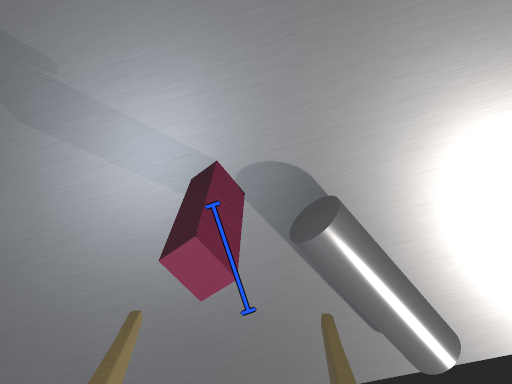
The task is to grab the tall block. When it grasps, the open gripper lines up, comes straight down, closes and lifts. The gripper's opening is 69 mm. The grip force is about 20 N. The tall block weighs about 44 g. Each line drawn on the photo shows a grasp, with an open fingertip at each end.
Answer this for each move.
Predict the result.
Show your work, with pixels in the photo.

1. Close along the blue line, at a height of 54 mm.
Open fingertips: [212, 205] and [248, 311]
Way in: a finger hits the tall block at [196, 236].
Answer: A finger hits the tall block on the way in.
